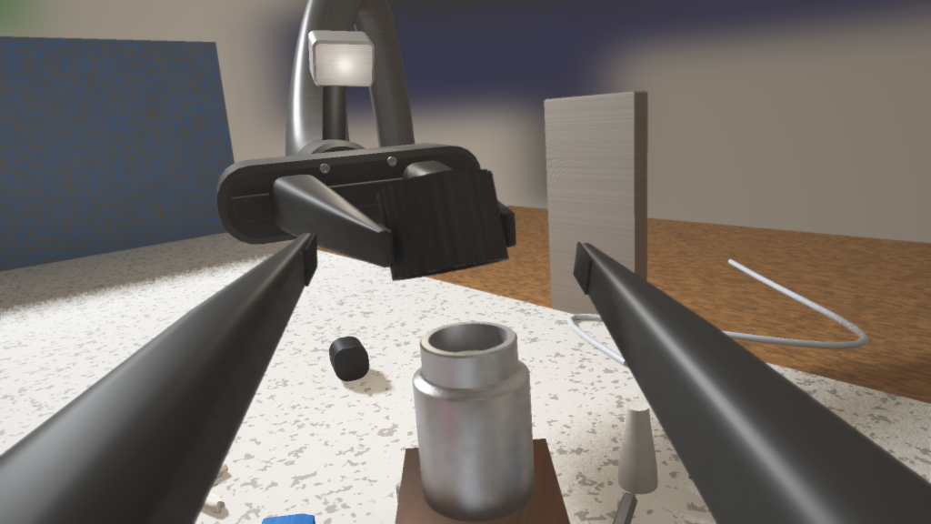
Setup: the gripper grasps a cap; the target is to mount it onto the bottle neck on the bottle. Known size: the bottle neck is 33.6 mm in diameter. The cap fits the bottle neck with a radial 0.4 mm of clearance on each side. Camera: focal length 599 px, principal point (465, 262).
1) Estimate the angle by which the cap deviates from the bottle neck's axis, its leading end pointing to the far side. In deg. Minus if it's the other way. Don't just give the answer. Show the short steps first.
If it were straight, the cap would be seen about 76° from end-on
It's seen about 92° from end-on
Its back end leans 92 - 76 = 16° to the far side, so its leading end points to the near side
=> -16

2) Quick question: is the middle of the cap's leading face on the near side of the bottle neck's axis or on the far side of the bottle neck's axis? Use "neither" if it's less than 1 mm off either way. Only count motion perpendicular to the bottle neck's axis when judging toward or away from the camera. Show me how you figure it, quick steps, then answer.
Leading end at (450, 269), bottle neck at (468, 337)
Gap along the axis ≈ 25.7 mm
Pushed straight on, it lands at (456, 344)
Its miss has a component of 6.3 px to the near side
Scale that way ≈ 1.07 px/mm
Offset = 6.3 / 1.07 = 5.9 mm
=> Near side

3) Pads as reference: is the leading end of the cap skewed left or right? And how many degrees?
0 degrees

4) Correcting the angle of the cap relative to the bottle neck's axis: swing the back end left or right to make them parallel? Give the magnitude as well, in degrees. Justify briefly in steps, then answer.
Leading end at (450, 269)
20 mm back along its center line: (439, 209)
If it were straight, that would be at (446, 208)
The difference has a component of 7.2 px left
At about 3.12 px/mm, that's 7.2 / 3.12 = 2.3 mm
Its back end leans asin(2.3 / 20) = 7° that way, so its leading end points right
=> 7 degrees right

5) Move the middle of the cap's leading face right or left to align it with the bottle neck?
Right

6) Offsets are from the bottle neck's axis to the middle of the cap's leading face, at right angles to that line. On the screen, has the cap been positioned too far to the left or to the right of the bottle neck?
It has been positioned too far to the left.

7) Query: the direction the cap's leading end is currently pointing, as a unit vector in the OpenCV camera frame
[0.19, 0.98, -0.05]
